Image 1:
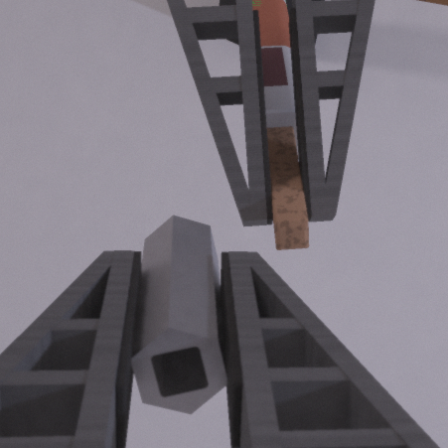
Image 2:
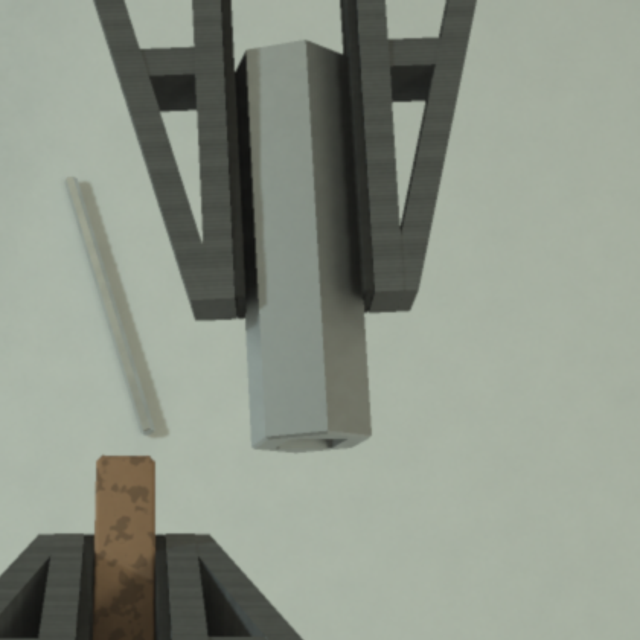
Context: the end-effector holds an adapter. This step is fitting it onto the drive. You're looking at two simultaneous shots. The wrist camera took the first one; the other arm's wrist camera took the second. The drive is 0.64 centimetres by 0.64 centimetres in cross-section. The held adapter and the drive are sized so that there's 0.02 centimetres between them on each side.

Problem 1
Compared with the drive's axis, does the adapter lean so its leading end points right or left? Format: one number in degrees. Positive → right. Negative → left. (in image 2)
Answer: 2
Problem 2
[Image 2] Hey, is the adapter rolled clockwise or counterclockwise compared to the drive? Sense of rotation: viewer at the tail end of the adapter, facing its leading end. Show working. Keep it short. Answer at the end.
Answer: Across its leading end, its midline runs from (258, 444) to (362, 443)
Matched to the drive, that would run from (257, 445) to (364, 442)
So it's rolled about 7° counterclockwise
Answer: Counterclockwise
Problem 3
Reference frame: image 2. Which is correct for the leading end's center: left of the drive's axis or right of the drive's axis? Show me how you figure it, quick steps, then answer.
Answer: Leading end at (311, 443), drive at (125, 463)
Gap along the axis ≈ 2.2 mm
Pushed straight on, it lands at (311, 462)
Its miss has a component of 186.1 px right
Scale that way ≈ 9.07 px/mm
Offset = 186.1 / 9.07 = 20.5 mm
Answer: Right
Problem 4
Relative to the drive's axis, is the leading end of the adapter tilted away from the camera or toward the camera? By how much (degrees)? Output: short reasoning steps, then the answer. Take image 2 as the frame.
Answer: Leading end at (311, 443)
30 mm back along its center line: (296, 186)
If it were straight, that would be at (301, 212)
The difference has a component of 31.4 px toward the camera
At about 4.6 px/mm, that's 31.4 / 4.6 = 6.8 mm
Its tail end leans asin(6.8 / 30) = 13° that way, so its leading end points away from the camera
Answer: 13 deg away
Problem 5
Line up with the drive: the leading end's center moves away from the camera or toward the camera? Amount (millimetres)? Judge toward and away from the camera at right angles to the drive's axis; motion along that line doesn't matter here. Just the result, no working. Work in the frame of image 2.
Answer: 0.7 mm toward
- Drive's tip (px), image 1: (292, 238)
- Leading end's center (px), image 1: (181, 249)
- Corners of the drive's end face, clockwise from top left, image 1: (277, 227), (306, 225), (306, 248), (279, 250)
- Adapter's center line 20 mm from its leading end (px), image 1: (181, 295)
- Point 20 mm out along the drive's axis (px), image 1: (301, 305)
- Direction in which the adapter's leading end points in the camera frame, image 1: [-0.14, -0.34, 0.93]
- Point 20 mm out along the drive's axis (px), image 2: (127, 301)
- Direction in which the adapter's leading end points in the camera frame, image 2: [0.05, 0.99, -0.16]
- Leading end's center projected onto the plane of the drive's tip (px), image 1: (182, 242)
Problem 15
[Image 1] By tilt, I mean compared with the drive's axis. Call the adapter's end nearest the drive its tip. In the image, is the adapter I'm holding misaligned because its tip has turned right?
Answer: No
